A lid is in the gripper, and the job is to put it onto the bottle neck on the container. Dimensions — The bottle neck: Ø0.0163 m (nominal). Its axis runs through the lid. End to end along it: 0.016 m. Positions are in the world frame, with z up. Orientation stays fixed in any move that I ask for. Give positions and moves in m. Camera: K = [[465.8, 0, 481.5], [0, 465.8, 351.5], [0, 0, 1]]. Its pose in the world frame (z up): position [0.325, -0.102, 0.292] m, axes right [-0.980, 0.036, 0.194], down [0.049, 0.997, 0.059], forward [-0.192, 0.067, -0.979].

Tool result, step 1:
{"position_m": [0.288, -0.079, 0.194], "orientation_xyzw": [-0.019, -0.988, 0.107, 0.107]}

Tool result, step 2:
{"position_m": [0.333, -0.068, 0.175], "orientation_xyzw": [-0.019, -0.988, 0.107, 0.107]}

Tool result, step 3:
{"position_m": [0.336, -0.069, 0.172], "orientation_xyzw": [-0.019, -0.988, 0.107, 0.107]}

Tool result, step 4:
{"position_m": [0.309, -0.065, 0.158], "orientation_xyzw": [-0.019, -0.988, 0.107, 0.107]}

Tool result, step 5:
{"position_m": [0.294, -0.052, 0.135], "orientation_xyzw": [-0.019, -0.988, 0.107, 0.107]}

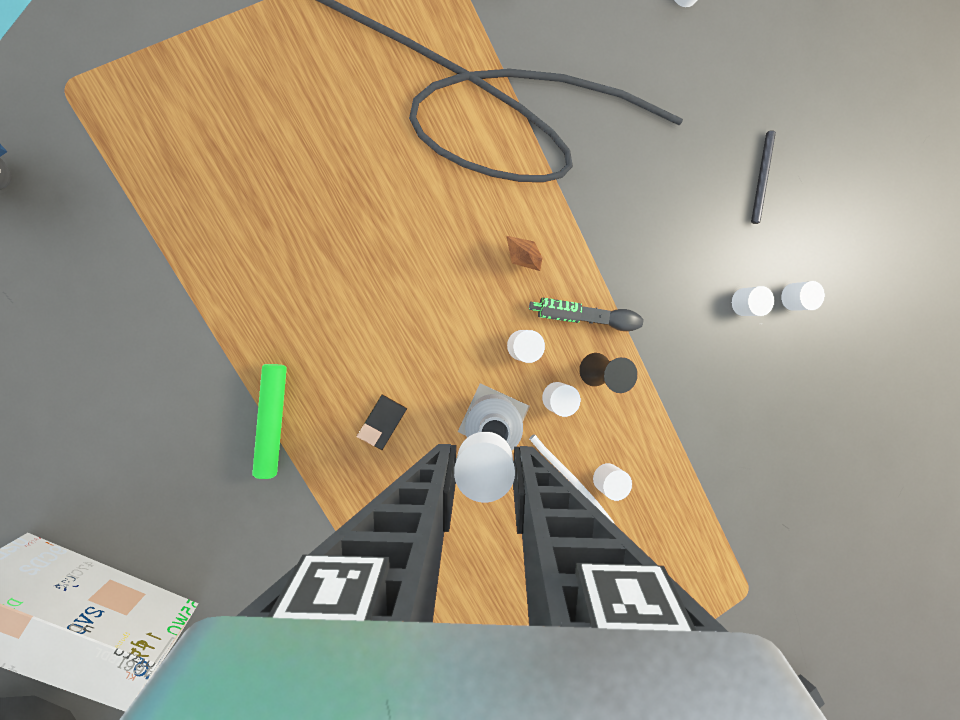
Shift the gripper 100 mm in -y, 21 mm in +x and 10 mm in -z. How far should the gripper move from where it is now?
[0.021, -0.100, -0.010]

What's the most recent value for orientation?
[-0.019, -0.988, 0.107, 0.107]

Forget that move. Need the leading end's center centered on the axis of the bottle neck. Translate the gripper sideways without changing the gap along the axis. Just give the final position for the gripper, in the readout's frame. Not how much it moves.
[0.289, -0.053, 0.136]
